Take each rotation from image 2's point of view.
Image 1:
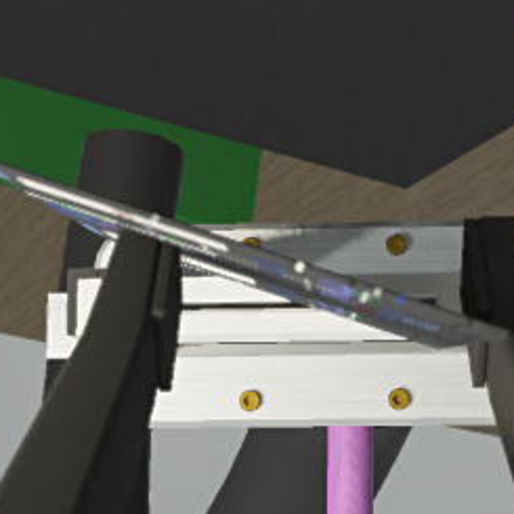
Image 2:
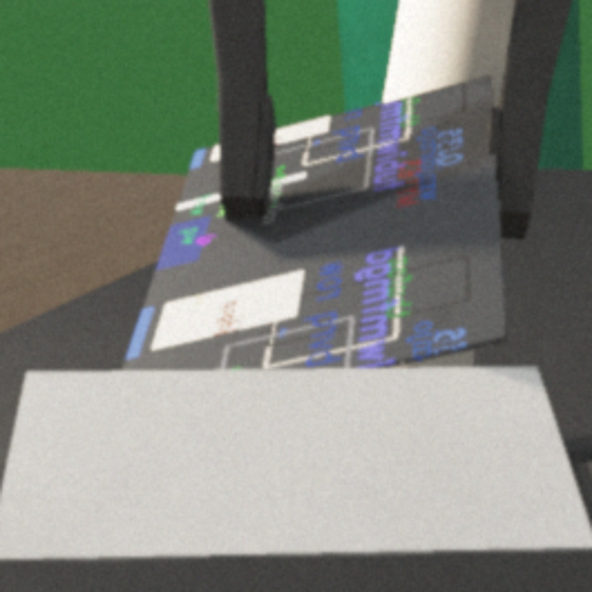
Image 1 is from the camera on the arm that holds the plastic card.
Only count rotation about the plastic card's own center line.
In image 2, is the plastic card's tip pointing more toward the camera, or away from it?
toward
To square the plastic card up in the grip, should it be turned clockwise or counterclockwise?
clockwise
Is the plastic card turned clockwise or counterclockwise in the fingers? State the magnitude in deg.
18.7° counterclockwise
